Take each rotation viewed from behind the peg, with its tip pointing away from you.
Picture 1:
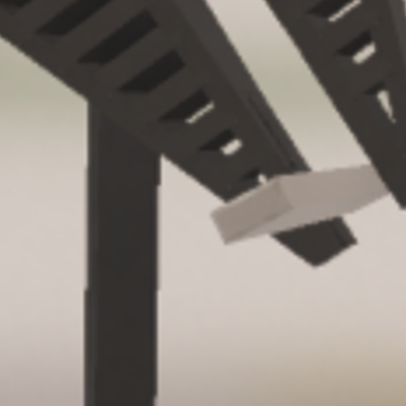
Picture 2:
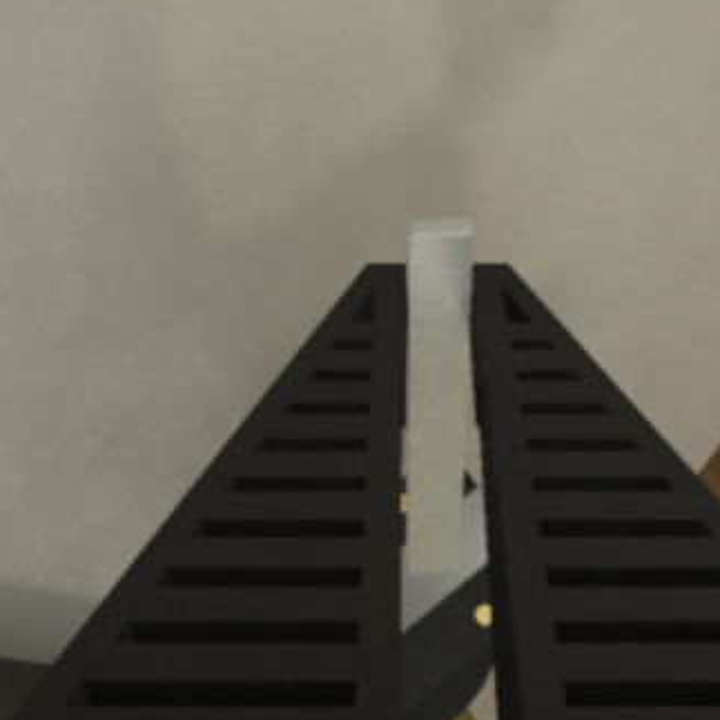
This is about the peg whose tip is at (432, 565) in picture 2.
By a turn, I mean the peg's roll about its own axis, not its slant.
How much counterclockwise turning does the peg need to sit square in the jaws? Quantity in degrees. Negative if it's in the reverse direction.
-6
